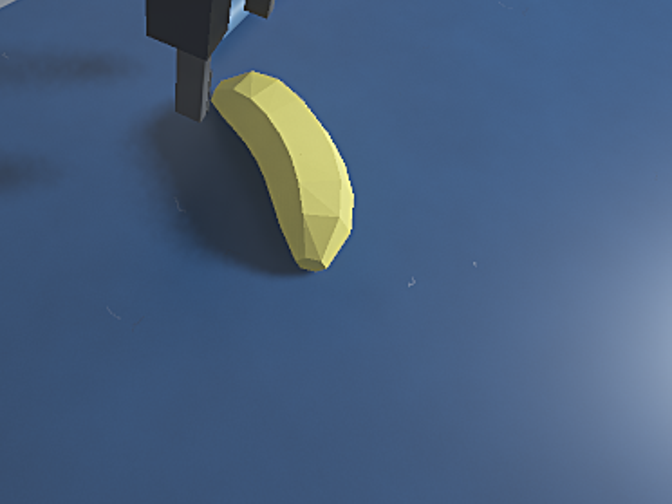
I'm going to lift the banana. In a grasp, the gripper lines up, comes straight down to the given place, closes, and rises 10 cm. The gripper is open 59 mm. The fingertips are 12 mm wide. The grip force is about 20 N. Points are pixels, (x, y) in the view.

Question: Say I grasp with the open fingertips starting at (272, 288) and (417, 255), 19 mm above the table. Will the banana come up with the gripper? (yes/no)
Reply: no
